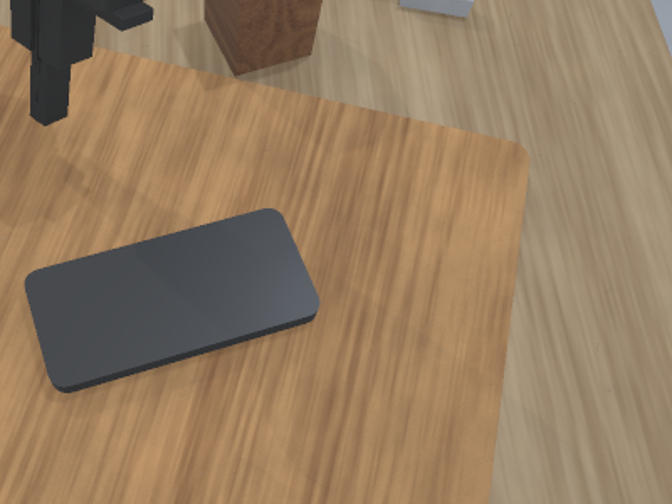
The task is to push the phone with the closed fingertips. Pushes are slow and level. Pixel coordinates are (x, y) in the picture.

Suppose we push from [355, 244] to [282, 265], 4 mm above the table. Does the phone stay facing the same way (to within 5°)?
Yes.

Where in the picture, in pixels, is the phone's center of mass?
[172, 296]

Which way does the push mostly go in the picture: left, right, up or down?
left
